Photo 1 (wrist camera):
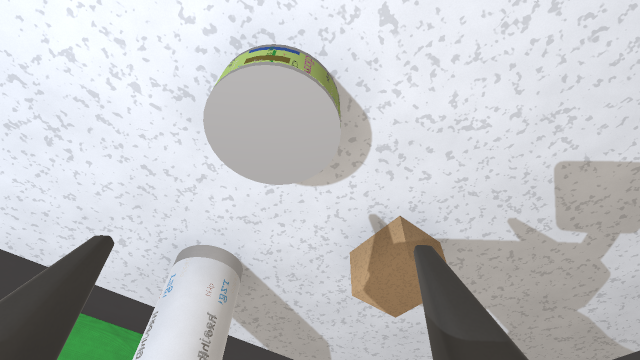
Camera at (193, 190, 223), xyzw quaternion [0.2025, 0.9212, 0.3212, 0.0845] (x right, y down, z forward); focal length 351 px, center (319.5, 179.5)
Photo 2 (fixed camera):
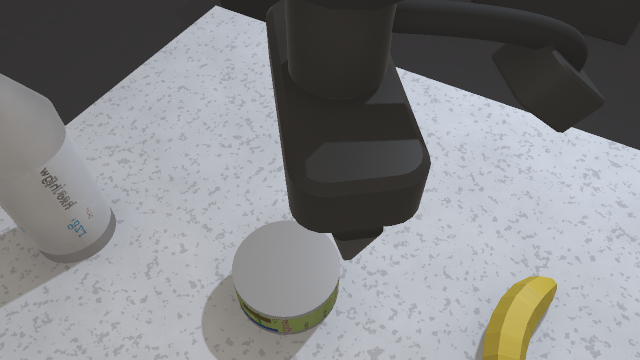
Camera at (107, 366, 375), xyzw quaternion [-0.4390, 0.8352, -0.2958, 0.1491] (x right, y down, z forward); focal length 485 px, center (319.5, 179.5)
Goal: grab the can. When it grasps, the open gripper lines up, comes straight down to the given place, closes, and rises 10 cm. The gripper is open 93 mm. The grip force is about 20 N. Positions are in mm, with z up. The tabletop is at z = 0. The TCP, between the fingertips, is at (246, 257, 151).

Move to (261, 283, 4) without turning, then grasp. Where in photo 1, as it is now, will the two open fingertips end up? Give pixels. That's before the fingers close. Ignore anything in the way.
(229, 106) and (364, 110)

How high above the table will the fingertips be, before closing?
4 mm

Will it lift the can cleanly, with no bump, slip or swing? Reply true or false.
false
